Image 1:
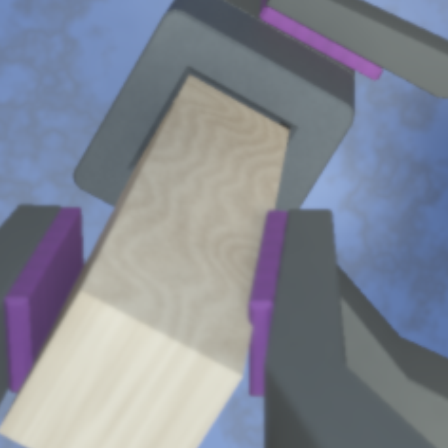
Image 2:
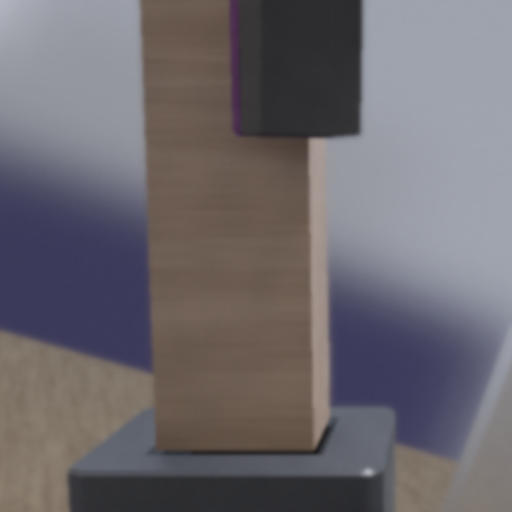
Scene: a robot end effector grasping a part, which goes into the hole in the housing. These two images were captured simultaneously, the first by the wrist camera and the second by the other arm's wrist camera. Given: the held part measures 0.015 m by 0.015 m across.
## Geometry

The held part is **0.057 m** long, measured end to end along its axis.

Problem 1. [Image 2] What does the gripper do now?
It's lined up and straight, so push it straight in.
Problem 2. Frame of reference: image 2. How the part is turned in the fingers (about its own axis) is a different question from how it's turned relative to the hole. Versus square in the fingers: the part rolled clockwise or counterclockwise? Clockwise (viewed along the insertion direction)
clockwise
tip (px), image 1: (212, 148)
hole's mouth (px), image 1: (212, 148)
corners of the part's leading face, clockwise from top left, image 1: (189, 74), (289, 130), (233, 220), (135, 167)
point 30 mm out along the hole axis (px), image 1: (175, 253)
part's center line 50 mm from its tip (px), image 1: (135, 359)
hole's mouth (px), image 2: (248, 434)
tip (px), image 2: (248, 432)
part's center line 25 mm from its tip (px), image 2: (242, 183)
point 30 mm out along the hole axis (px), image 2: (241, 133)
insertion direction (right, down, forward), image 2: [0.00, 0.99, 0.14]
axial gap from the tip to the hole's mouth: 0.2 mm
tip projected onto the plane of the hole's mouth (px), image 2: (248, 434)
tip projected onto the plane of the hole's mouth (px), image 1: (212, 148)
